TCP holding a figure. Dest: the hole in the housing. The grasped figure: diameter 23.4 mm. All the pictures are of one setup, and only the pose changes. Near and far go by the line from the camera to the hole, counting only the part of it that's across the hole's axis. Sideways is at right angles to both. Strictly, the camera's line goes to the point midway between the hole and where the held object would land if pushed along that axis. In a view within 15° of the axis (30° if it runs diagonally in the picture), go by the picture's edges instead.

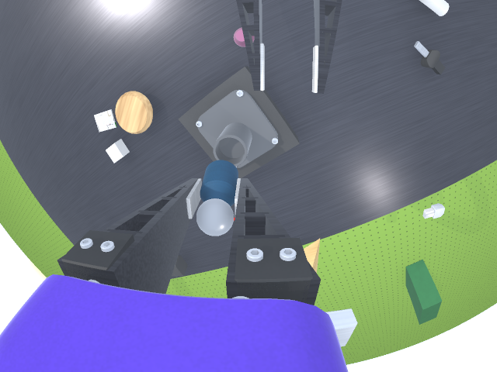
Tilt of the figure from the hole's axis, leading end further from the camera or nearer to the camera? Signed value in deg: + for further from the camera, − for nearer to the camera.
-3.1
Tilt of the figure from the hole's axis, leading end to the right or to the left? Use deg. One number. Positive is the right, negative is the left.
-8.5
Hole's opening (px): (229, 151)

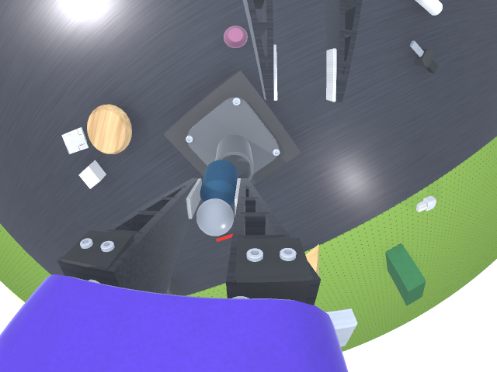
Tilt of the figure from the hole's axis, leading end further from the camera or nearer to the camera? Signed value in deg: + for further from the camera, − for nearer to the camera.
-6.6
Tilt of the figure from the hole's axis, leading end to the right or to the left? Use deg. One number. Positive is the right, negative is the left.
2.8
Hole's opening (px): (234, 170)

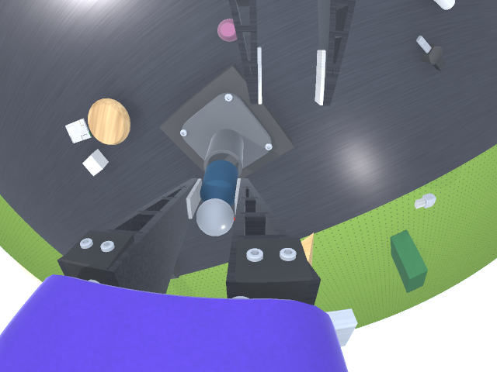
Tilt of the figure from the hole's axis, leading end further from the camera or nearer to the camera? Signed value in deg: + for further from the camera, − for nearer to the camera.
0.0
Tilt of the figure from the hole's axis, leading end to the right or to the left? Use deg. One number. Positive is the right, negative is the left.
0.0
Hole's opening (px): (222, 167)

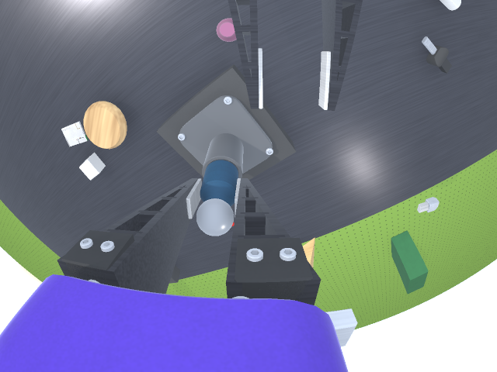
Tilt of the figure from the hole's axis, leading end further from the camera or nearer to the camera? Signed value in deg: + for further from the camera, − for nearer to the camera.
0.0
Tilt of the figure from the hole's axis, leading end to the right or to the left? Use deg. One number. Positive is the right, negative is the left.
-0.1
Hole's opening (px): (222, 173)

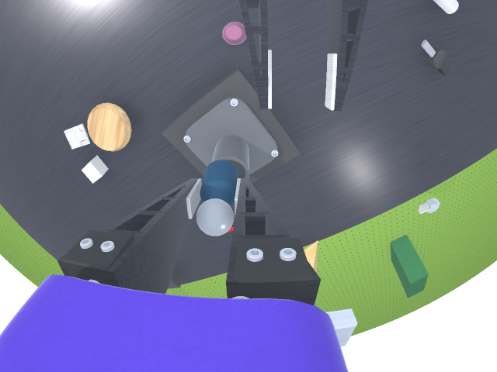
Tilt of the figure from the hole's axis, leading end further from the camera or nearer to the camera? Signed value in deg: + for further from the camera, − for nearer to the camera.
-1.8
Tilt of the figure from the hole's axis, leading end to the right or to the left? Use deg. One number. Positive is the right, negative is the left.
0.3
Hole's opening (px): (229, 174)

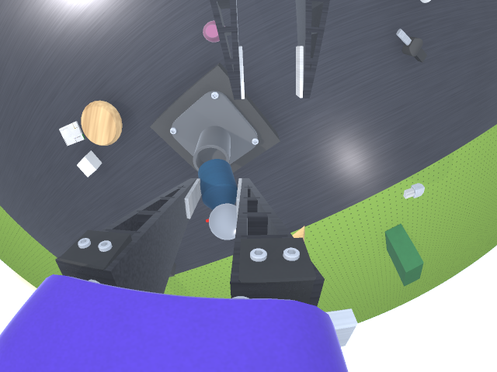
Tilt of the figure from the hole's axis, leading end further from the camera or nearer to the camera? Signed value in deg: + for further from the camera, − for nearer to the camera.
-7.7
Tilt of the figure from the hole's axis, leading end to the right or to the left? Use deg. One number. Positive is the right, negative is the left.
-14.6
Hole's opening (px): (211, 161)
